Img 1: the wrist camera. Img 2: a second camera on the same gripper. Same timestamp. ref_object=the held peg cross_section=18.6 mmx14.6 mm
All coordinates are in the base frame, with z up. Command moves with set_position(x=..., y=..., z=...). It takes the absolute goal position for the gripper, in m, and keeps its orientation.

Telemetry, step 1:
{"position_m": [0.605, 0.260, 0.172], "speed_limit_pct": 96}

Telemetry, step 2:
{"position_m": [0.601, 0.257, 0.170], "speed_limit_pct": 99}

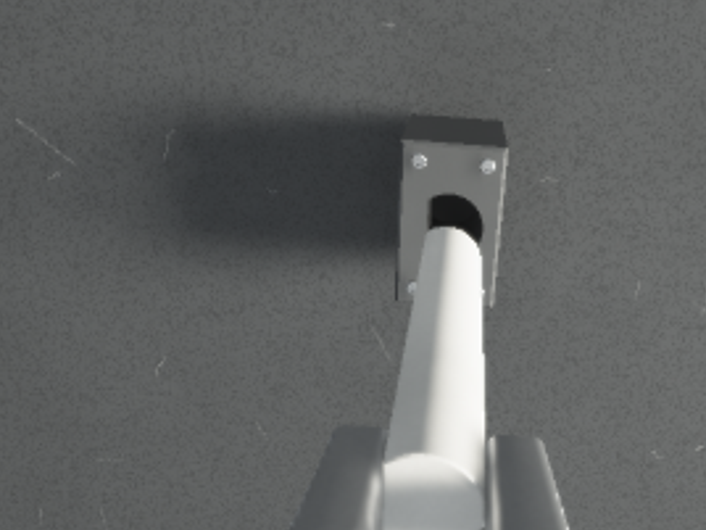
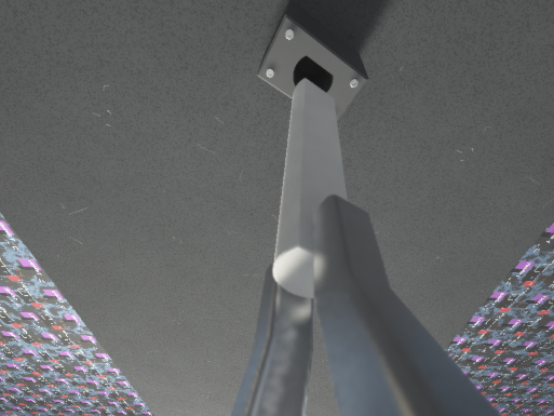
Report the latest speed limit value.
99%
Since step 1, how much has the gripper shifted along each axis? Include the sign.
[-0.004, -0.003, -0.002]
